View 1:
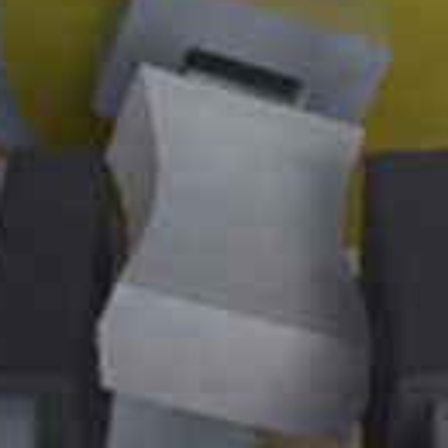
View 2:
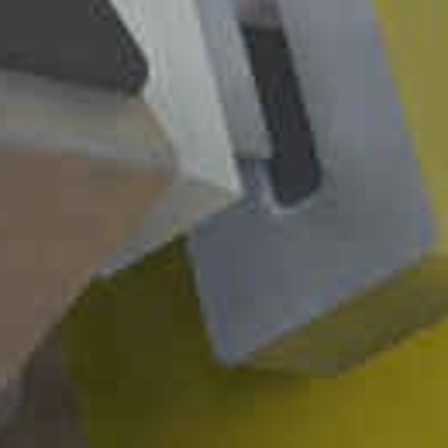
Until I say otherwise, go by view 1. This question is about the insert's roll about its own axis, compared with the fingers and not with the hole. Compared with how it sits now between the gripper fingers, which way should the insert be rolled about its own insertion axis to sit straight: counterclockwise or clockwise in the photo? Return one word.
counterclockwise
